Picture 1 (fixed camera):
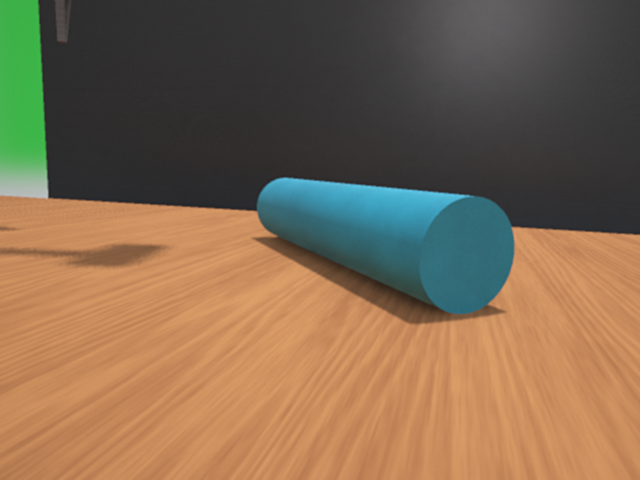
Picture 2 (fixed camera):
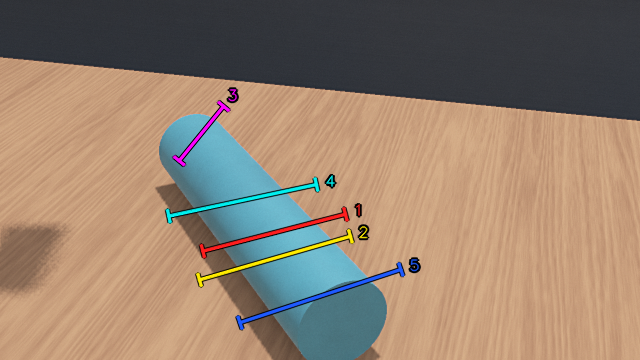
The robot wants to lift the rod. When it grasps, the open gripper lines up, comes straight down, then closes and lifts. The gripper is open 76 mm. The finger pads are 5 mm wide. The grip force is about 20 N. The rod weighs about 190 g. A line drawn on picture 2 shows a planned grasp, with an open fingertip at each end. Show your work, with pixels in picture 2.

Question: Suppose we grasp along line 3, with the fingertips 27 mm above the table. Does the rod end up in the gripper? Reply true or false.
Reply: Open fingertips: [179, 160] and [223, 106]
Way in: a finger hits the rod at [182, 153].
Answer: false
